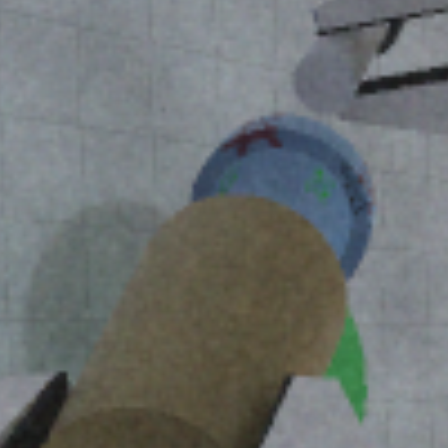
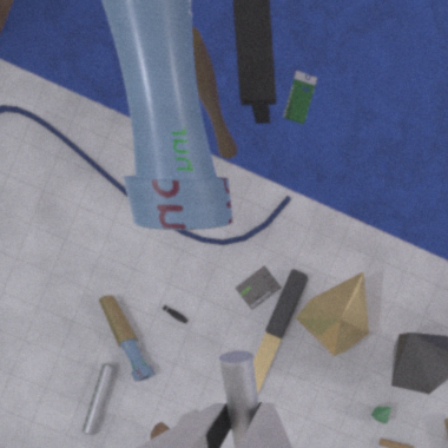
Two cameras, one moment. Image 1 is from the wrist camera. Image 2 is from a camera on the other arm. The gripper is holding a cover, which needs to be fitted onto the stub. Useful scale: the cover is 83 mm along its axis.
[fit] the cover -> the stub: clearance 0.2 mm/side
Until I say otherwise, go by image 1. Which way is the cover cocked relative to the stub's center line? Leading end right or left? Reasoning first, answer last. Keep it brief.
Leading end at (288,201)
50 mm back along its center line: (220,344)
If it were straight, that would be at (199,364)
The difference has a component of 22.3 px right
At about 11.99 px/mm, that's 22.3 / 11.99 = 1.9 mm
Its tail end leans asin(1.9 / 50) = 2° that way, so its leading end points left
Final answer: Left
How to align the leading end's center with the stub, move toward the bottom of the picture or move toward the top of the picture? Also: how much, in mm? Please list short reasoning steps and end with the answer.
Leading end at (288,201), stub at (324,83)
Gap along the axis ≈ 29.1 mm
Pushed straight on, it lands at (321,140)
Its miss has a component of 57.4 px toward the bottom of the picture
Scale that way ≈ 7.82 px/mm
Offset = 57.4 / 7.82 = 7.3 mm
Final answer: Up, 7.3 mm
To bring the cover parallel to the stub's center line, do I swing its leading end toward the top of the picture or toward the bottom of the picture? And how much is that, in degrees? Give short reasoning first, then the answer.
Leading end at (288,201)
50 mm back along its center line: (220,344)
If it were straight, that would be at (199,364)
The difference has a component of 20.1 px toward the top of the picture
At about 11.33 px/mm, that's 20.1 / 11.33 = 1.8 mm
Its tail end leans asin(1.8 / 50) = 2° that way, so its leading end points toward the bottom of the picture
Final answer: Up, 2°
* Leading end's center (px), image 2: (185,222)
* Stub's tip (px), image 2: (236,356)
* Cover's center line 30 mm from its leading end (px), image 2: (151,24)
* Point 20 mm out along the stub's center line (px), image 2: (223,270)
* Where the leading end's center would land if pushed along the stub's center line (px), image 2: (209,353)
